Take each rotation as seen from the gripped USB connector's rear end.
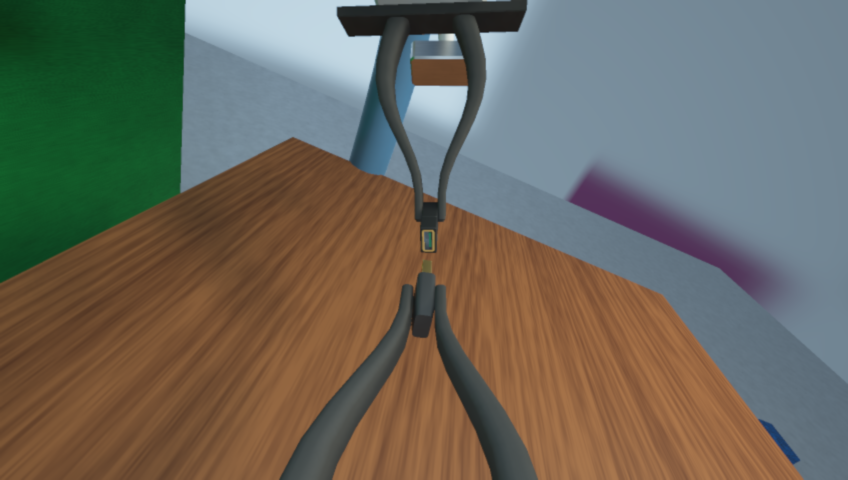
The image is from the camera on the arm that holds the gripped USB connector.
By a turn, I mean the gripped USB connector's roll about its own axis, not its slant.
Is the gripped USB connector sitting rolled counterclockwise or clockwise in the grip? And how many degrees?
Clockwise, 10 deg
